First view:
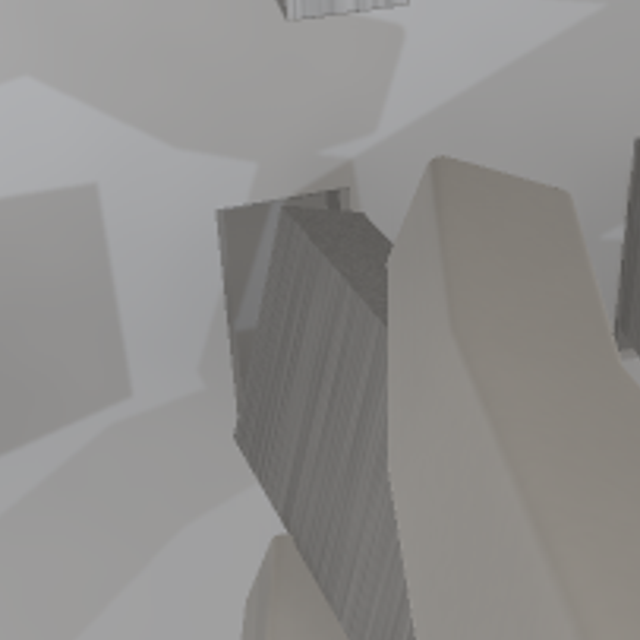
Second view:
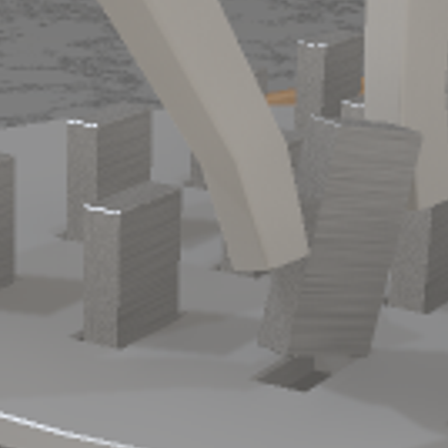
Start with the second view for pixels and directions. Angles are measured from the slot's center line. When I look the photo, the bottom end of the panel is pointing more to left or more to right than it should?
left

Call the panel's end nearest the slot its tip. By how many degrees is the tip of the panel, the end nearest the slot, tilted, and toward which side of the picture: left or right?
9.6° to the left

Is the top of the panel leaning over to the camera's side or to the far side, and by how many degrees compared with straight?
To the far side, 6.5 degrees.

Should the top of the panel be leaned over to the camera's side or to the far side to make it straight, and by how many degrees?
To the camera's side, 6.5 degrees.

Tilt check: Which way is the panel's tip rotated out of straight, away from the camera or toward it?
The tip is rotated 6.5° toward the camera.

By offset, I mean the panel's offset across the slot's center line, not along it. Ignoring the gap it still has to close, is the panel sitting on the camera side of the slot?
No

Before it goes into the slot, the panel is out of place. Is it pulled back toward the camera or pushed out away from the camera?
Pushed out

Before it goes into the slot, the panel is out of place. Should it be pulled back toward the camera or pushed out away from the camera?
Pulled back
